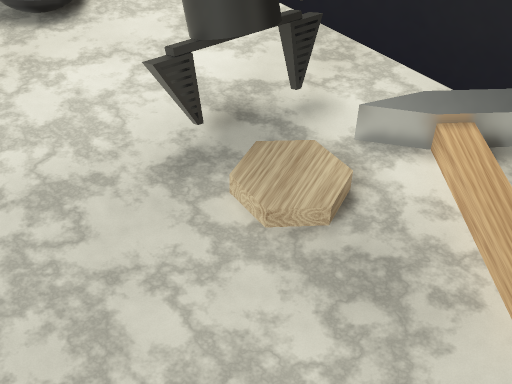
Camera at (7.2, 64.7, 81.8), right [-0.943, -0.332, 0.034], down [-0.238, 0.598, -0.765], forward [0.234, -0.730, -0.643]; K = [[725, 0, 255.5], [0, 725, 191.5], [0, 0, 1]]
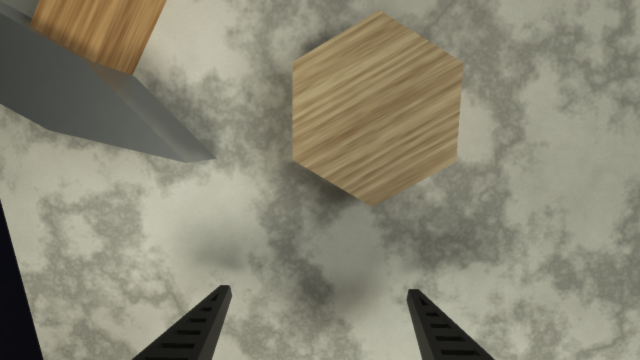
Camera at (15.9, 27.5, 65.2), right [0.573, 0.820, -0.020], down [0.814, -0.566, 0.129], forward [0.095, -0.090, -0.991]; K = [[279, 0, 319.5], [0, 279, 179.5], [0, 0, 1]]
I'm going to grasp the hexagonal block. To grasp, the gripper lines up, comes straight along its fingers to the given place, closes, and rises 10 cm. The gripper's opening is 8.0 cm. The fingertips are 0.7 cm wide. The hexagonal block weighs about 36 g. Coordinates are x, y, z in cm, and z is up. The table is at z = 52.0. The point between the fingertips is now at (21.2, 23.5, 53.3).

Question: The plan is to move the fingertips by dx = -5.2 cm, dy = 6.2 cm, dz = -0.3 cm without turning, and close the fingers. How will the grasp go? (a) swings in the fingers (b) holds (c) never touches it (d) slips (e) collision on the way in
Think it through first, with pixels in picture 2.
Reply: Open fingertips: (275, 115) and (463, 117)
Their height above the table: 1.0 cm
Way in: clear.
The fingers overlap it by 0.7 cm from their tips.
Width at the pads: 6.7 cm
Once gripped, the pads press on it head-on.
Weight: about 36 g
Center of mass: (372, 114)
The pads can hold that.
Answer: b

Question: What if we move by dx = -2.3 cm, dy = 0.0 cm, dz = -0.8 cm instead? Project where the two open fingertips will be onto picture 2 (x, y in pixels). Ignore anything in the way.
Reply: (207, 244) and (376, 247)
